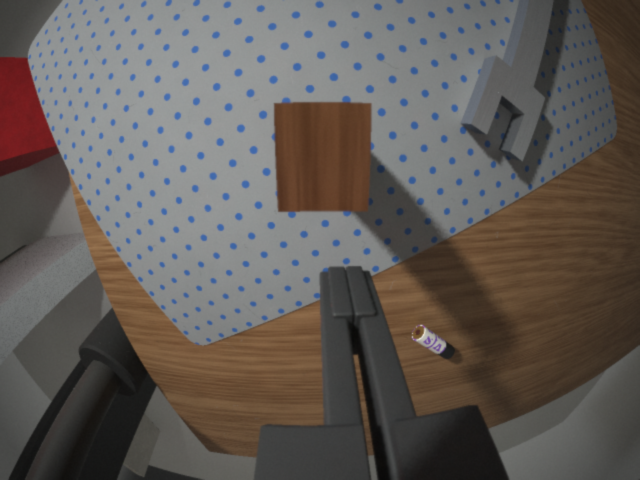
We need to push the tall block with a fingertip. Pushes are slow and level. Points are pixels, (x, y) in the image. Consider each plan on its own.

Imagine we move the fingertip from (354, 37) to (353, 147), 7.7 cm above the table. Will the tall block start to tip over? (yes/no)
yes

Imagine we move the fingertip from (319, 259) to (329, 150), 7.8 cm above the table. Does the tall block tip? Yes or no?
Yes
